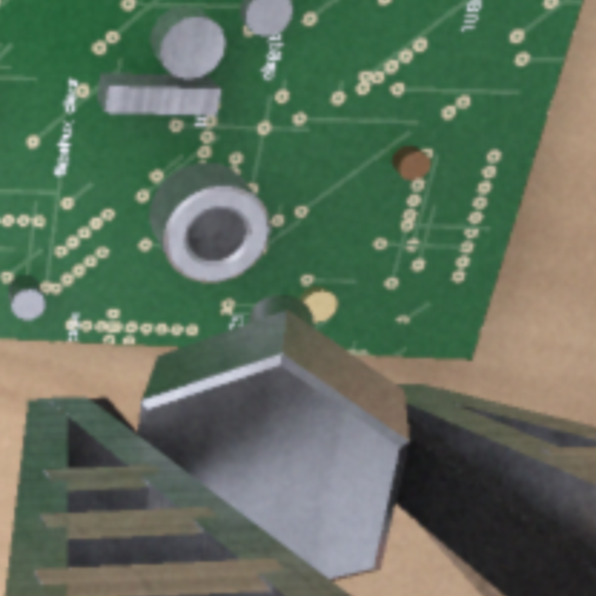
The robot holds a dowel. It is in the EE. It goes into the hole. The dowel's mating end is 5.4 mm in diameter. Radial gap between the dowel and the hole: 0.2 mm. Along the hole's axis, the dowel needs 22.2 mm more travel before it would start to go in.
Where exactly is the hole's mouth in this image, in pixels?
(217, 236)
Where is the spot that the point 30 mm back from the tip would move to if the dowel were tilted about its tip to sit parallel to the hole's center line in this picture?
(407, 512)
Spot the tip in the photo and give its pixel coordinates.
(281, 322)
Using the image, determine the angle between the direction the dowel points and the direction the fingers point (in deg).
27°
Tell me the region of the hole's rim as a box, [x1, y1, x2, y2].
[188, 210, 247, 262]
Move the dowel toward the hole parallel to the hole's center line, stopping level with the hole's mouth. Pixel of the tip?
(219, 230)
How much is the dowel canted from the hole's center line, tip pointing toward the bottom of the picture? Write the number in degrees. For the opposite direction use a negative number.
4
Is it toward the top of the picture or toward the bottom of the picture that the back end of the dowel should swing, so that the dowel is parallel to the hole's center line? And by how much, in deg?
down, 4°
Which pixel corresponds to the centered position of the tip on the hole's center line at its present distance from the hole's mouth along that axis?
(278, 329)
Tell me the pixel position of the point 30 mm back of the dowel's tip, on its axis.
(261, 467)
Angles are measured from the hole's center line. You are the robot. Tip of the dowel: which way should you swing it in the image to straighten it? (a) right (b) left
b
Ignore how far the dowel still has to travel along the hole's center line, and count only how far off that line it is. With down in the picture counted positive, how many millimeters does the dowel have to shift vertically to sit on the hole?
1 mm
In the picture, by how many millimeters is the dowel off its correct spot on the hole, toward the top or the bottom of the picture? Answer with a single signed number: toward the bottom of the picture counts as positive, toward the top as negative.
-1 mm
